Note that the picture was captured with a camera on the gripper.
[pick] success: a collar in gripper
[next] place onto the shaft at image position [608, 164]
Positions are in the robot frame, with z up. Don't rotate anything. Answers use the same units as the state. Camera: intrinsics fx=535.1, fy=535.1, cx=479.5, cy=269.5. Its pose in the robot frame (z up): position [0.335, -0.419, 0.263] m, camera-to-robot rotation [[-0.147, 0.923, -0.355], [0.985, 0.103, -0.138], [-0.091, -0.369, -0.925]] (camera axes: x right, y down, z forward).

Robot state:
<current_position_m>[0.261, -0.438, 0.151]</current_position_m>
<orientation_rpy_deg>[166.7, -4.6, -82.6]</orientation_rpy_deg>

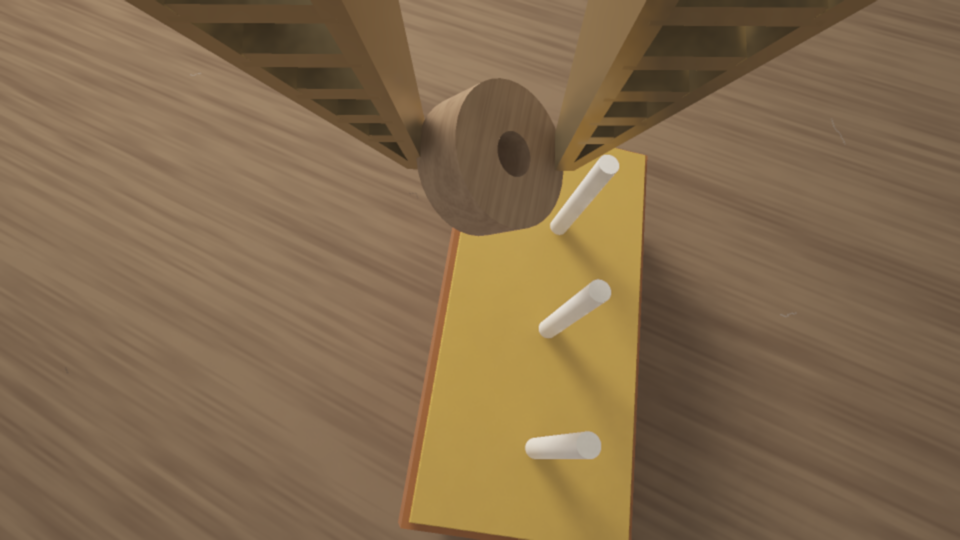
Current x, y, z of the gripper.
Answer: [0.261, -0.438, 0.151]
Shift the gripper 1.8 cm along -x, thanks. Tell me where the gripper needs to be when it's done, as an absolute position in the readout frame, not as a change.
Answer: [0.243, -0.438, 0.151]
